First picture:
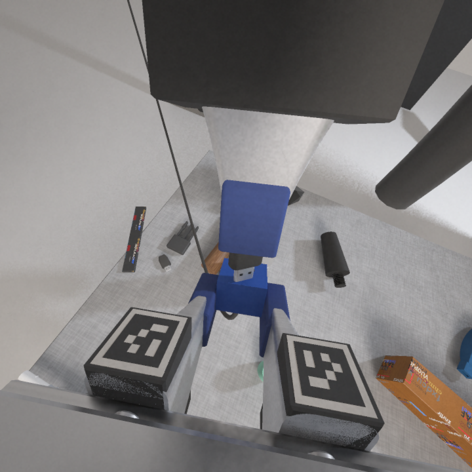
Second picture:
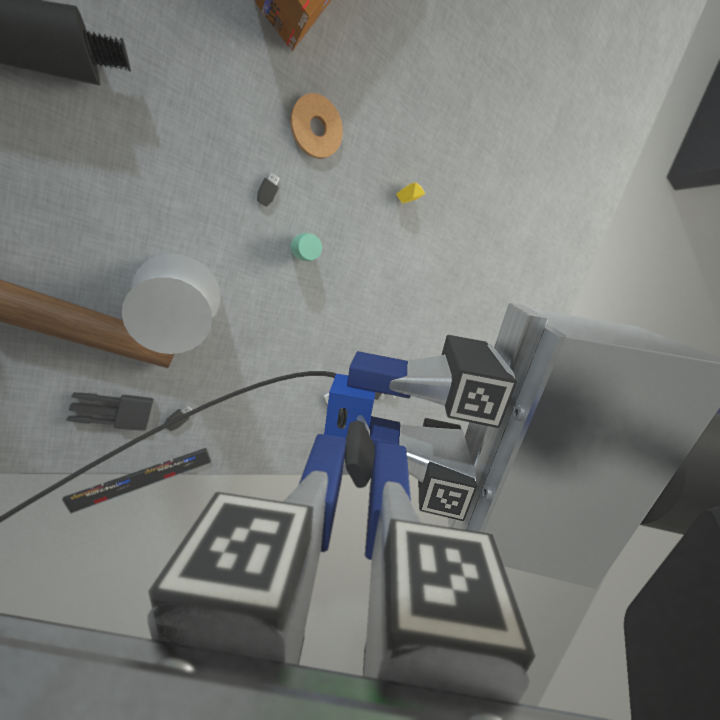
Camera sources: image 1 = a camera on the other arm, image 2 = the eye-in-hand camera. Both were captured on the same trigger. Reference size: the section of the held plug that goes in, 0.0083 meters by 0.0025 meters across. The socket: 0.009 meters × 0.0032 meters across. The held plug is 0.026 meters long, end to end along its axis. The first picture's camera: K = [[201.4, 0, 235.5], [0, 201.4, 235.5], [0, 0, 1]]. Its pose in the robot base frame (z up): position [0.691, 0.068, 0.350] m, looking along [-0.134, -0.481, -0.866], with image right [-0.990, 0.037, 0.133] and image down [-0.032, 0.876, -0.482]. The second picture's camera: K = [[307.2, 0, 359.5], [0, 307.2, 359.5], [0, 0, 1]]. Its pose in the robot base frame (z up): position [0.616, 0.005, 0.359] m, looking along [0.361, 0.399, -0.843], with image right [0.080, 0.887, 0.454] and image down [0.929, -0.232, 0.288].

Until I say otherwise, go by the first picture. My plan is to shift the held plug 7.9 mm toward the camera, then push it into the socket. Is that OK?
Not yet. That move goes the wrong way. Turn the held plug 32° clockwise, as seen from its tail end. Move the held plug 7.9 mm away from the camera. Then push it straight in.

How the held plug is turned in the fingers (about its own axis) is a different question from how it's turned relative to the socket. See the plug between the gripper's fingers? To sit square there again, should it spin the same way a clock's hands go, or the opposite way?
It should spin the same way as a clock's hands, by 30°.

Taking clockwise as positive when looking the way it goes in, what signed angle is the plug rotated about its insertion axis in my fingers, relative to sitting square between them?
-30°
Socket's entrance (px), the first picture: [244, 268]
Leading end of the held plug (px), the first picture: [243, 278]
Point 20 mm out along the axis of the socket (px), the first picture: [250, 227]
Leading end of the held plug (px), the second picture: [363, 424]
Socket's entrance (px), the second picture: [342, 418]
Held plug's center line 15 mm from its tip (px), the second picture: [359, 451]
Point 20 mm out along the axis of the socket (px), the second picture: [333, 454]
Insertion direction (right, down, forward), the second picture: [0.09, -0.37, 0.93]
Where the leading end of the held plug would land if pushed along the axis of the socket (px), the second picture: [363, 422]
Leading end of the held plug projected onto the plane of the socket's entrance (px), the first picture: [242, 281]
